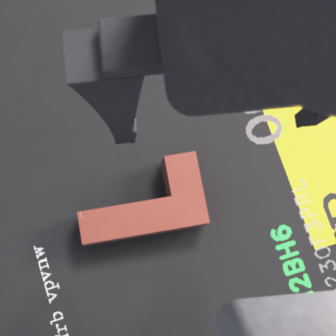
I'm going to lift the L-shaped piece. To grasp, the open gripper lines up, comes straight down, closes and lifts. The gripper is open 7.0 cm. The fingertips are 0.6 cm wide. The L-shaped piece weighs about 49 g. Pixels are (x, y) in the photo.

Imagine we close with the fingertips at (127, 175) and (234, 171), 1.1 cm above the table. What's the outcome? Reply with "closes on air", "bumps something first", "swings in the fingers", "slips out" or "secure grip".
secure grip
